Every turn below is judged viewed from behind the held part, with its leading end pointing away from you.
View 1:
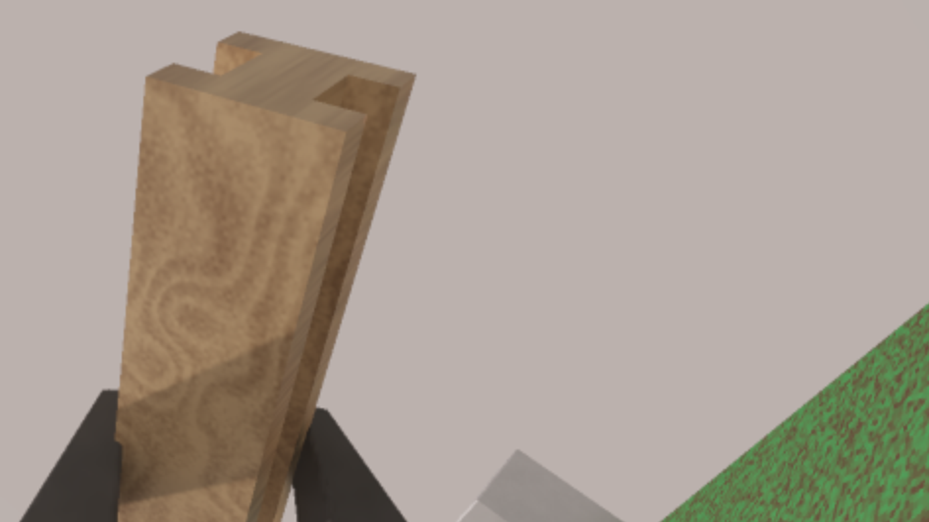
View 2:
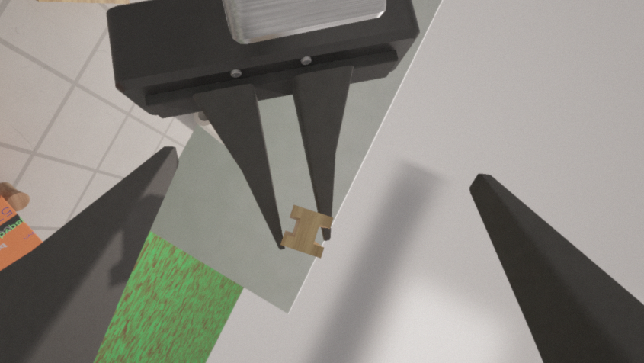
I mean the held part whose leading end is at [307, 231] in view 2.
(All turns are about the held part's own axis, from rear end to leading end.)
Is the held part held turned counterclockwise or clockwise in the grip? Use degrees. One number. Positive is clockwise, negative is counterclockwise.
-29.3
